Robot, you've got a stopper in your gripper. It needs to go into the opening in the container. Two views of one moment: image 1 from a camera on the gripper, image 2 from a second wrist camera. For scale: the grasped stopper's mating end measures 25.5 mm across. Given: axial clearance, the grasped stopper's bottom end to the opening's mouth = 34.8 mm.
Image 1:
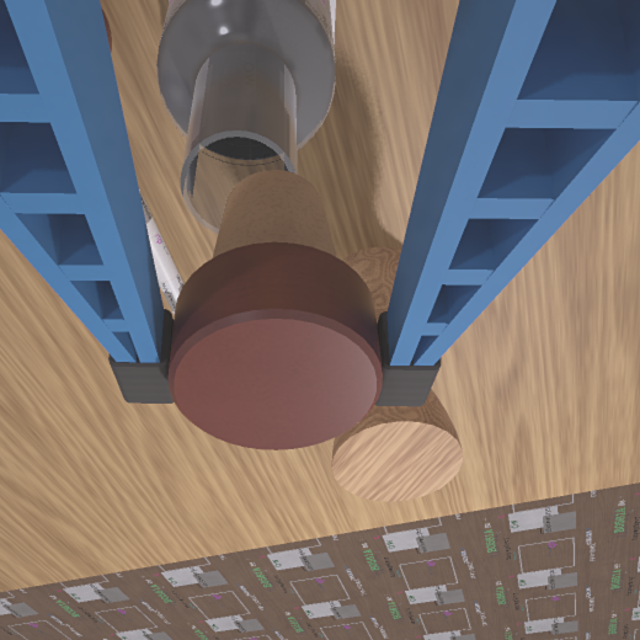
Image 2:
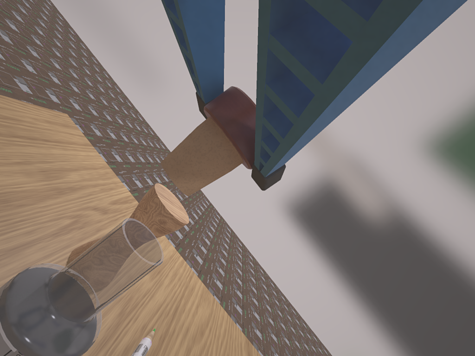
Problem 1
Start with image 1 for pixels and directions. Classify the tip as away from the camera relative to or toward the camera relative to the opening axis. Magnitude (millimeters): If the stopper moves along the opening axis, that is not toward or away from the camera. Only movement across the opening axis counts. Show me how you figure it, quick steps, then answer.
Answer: Image 1: tip at [274, 214], opening at [239, 187]
Image 2: tip at [175, 179], opening at [144, 241]
Let g be the gap along the axis, d the offset away from image 1's camera, and s the offset to the right in image 1
s ≈ 8.1 mm
In image 1 it looks 4.3 mm out along the axis: 0.52 g + 0.85 d - 0.03 s = 4.3
In image 2 it looks 26.8 mm out along the axis: 0.91 g + 0.39 d + 0.16 s = 26.8
Solving: g = 34.9 mm, d = -16.0 mm
Answer: Toward, 16.0 mm
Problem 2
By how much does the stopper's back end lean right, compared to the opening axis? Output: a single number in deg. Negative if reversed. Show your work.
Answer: Tip at [274, 214]
30 mm back along its center line: [275, 321]
If it were straight, that would be at [272, 312]
The difference has a component of 2.8 px right
At about 5.61 px/mm, that's 2.8 / 5.61 = 0.5 mm
Its back end leans asin(0.5 / 30) = 1° that way, so its tip points left
Answer: 1
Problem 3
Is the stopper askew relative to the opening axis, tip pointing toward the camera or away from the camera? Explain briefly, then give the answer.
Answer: If it were straight, the stopper would be seen about 33° from end-on
It's seen about 37° from end-on
Its back end leans 37 - 33 = 4° away from the camera, so its tip points toward the camera
Answer: Toward
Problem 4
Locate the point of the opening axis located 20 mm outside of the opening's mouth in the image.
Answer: [235, 236]
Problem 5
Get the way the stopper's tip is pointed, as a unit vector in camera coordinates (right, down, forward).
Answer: [0.00, -0.84, 0.55]
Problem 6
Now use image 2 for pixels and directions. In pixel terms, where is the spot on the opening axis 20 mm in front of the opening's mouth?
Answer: [174, 216]
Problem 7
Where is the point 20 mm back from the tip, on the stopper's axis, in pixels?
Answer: [209, 152]
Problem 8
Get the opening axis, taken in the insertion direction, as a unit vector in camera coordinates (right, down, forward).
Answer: [-0.79, 0.62, 0.04]
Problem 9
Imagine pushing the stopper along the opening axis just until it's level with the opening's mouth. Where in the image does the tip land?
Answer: [116, 225]
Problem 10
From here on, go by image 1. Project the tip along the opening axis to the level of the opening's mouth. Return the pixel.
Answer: [275, 127]
